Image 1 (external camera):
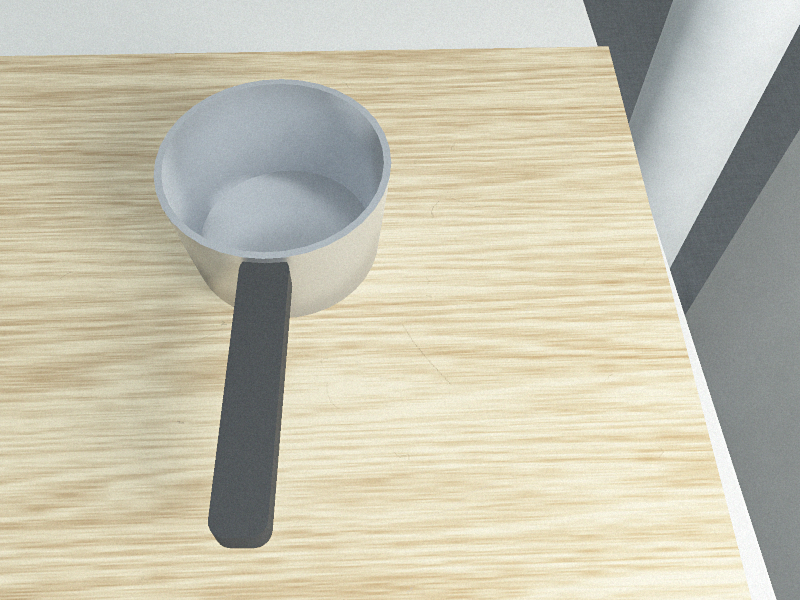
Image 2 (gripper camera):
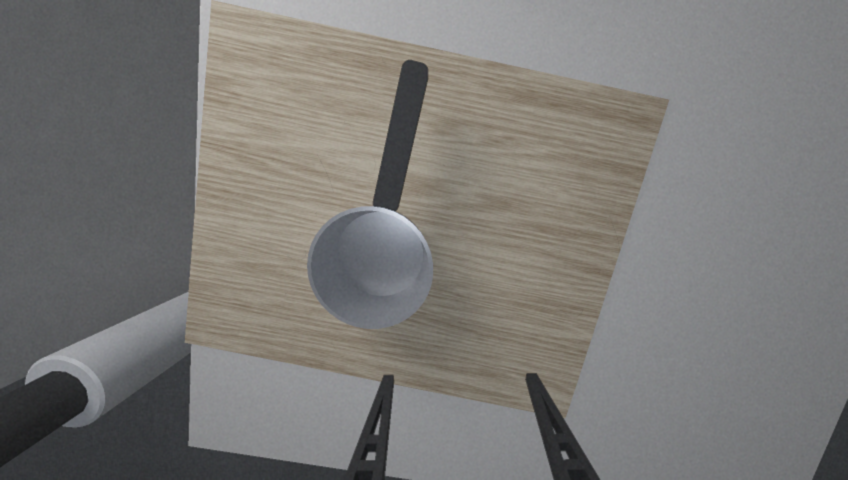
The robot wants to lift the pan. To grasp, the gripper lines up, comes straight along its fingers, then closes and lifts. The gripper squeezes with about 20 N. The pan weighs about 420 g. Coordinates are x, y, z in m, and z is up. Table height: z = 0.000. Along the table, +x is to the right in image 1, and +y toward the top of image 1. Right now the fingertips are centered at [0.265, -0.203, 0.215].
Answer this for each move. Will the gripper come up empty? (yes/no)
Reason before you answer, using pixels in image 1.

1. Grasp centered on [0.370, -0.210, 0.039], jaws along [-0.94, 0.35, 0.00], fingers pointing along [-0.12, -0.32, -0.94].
Open fingertips: [309, 211] and [412, 243]
Their height above the table: 0.039 m
Way in: clear.
The fingers overlap it by 0.025 m from their tips.
Width at the pads: 0.005 m
Once gripped, the pads press on it about 5° from head-on.
Weight: about 420 g
Center of mass: [280, 224]
The pads can hold that.
Answer: no
